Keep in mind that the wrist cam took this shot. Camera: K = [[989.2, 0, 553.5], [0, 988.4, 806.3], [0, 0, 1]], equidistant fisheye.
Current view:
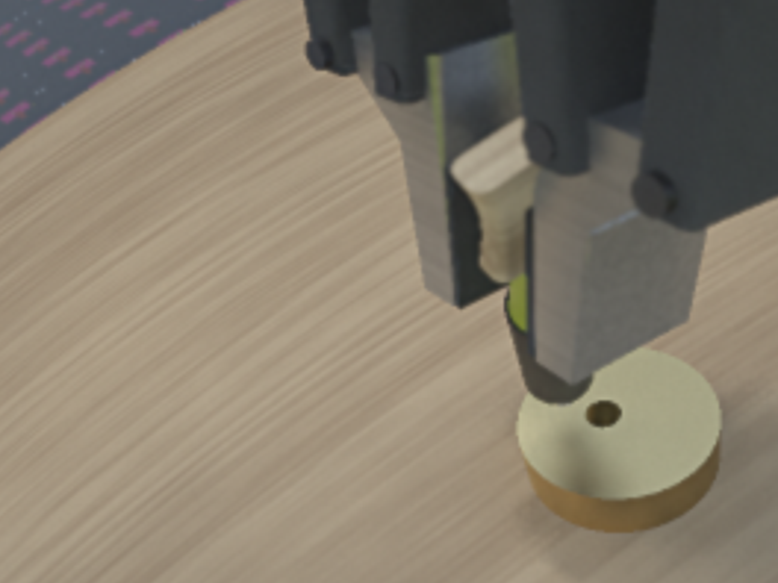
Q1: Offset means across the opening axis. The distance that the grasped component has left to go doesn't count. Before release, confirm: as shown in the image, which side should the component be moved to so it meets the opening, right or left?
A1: Right

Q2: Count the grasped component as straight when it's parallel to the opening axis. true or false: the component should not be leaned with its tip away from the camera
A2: true

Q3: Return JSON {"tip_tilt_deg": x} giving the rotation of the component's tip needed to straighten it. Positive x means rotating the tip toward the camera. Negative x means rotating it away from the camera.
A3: {"tip_tilt_deg": 20.3}

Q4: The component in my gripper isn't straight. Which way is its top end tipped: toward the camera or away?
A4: Toward the camera.
